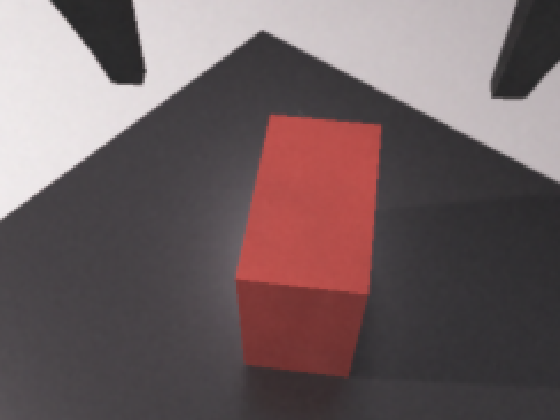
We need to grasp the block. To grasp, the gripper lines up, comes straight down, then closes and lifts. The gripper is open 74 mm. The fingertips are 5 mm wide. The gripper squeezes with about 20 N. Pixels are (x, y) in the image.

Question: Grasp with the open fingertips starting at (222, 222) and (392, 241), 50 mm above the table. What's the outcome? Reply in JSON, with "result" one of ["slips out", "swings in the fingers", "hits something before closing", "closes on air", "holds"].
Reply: {"result": "holds"}
